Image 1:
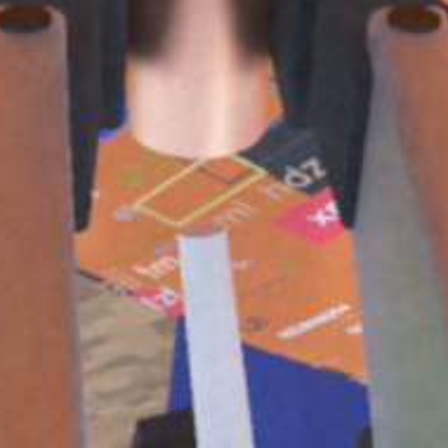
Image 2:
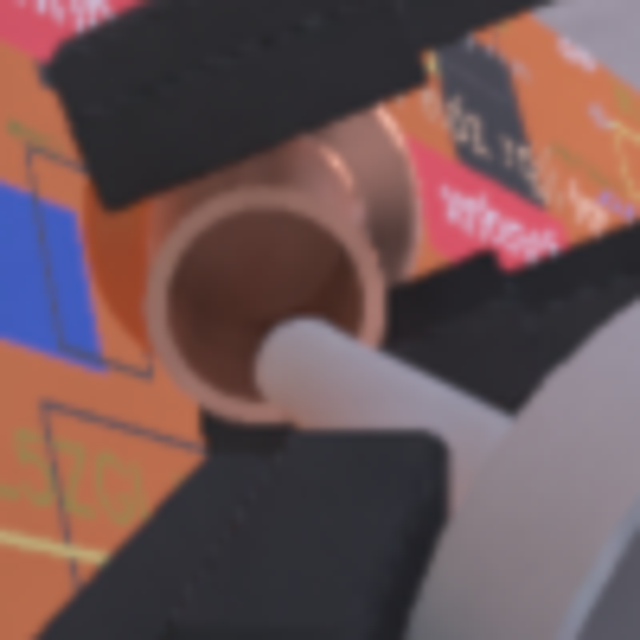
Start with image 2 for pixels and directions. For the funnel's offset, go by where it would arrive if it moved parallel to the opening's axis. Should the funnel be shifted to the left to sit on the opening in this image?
Yes

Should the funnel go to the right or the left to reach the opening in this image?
The left

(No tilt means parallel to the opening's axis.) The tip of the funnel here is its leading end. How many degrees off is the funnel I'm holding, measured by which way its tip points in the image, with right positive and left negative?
-19°
